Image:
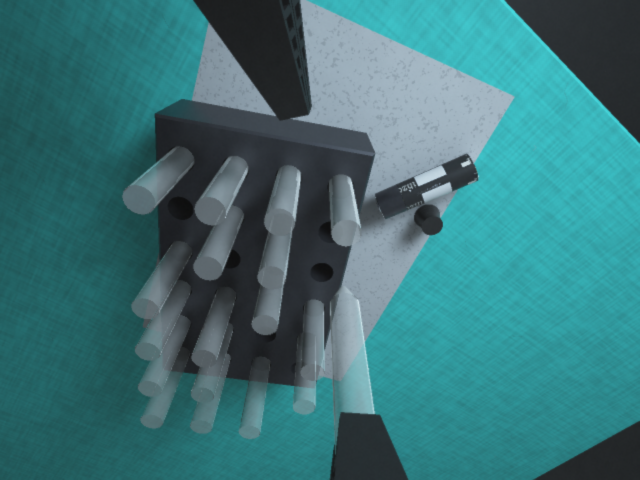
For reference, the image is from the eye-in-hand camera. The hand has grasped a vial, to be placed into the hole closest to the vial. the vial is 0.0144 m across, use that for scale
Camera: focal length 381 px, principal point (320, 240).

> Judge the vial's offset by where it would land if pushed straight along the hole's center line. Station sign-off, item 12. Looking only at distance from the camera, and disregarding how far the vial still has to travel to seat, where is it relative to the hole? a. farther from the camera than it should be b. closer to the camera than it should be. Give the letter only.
a
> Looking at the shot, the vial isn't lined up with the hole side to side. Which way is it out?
Right
